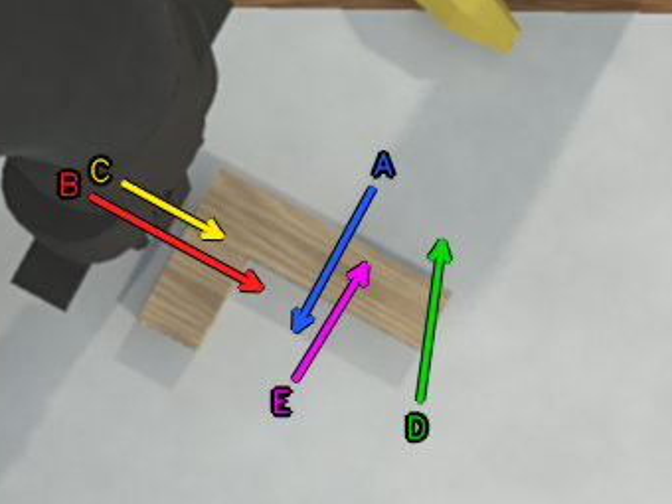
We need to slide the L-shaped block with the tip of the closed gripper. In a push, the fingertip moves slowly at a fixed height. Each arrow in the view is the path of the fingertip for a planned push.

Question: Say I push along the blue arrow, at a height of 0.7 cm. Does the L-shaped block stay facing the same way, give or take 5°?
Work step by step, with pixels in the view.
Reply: The push goes from (372, 189) to (296, 328).
In the view, it goes mostly down.
The center of mass is at (284, 268).
The push's line passes right of the center of mass.
Pushing down, right of the center of mass, turns it clockwise.
Answer: No
